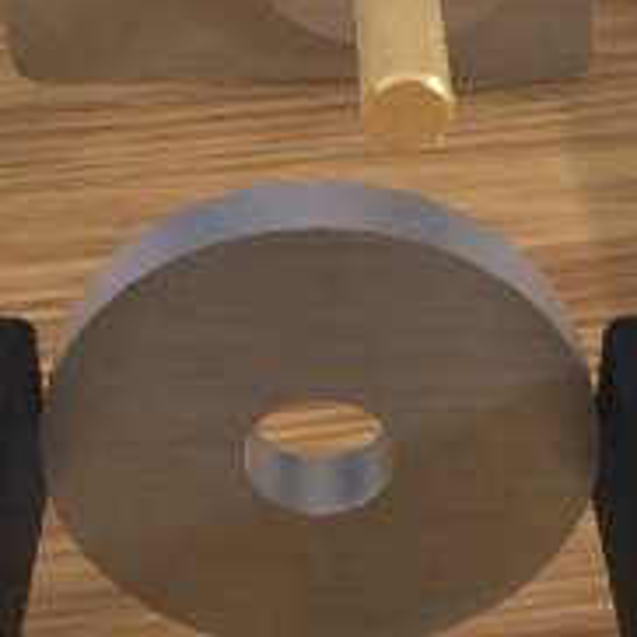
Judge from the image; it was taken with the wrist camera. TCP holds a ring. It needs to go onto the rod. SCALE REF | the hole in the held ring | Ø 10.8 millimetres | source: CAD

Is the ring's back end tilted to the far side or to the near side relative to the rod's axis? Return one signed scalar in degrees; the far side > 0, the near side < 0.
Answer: 0
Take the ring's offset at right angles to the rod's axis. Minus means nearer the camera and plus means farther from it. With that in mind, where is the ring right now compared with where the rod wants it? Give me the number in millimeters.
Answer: -2.2 mm
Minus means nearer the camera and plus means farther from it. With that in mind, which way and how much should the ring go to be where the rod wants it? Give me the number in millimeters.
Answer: +2.2 mm
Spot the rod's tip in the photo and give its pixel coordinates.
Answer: (407, 115)
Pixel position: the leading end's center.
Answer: (319, 403)
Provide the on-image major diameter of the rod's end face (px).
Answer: 81
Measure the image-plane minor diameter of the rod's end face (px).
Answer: 69
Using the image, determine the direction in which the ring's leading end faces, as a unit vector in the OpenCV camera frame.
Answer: [0.01, -0.52, 0.85]
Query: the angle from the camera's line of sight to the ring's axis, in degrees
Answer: 40
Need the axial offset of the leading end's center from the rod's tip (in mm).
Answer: 44.9
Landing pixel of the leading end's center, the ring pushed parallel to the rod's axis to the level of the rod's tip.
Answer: (317, 101)
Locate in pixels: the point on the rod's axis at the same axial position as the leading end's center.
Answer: (437, 420)
